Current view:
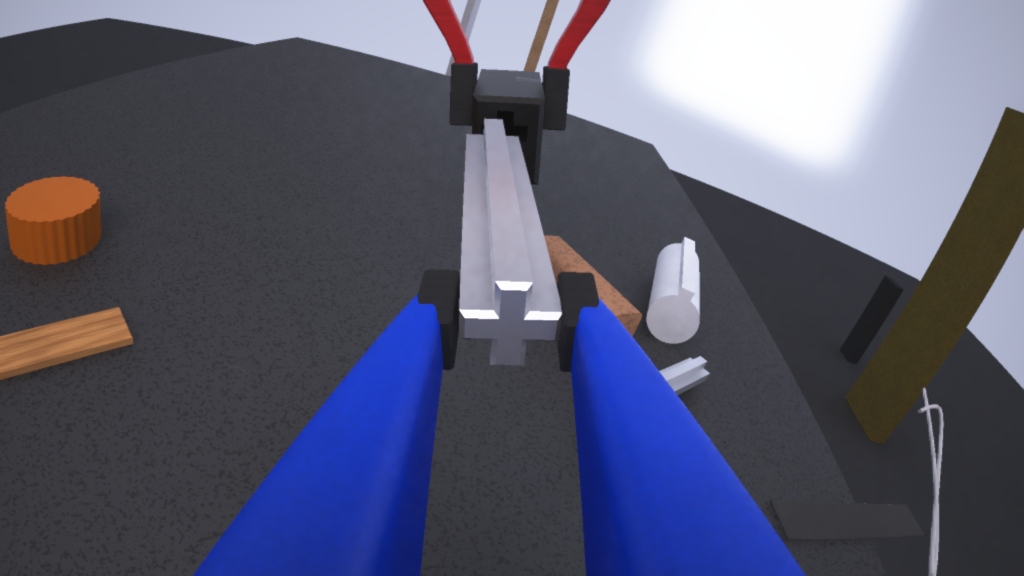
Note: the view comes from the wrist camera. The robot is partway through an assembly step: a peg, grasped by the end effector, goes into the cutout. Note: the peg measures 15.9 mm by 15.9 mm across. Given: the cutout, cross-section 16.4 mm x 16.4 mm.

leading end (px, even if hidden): (491, 142)
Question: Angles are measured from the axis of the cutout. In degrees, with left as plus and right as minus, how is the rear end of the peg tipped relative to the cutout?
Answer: -4°
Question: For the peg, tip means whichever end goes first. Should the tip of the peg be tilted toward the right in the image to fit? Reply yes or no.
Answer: yes
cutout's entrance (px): (504, 132)
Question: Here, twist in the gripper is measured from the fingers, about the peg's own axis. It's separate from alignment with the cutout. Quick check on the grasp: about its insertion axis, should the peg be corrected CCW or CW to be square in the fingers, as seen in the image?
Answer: CCW
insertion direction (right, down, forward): [0.01, -0.55, 0.84]
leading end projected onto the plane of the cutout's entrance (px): (494, 120)
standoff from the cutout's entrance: 25.5 mm
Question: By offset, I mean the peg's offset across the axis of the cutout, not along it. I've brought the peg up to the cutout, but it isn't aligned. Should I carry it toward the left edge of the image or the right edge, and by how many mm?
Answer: The right edge, 3.9 mm
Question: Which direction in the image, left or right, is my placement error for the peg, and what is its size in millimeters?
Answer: Left, 3.9 mm
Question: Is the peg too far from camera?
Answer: No
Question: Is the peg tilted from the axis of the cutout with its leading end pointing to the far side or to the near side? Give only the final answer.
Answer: far side
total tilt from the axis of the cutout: 4°
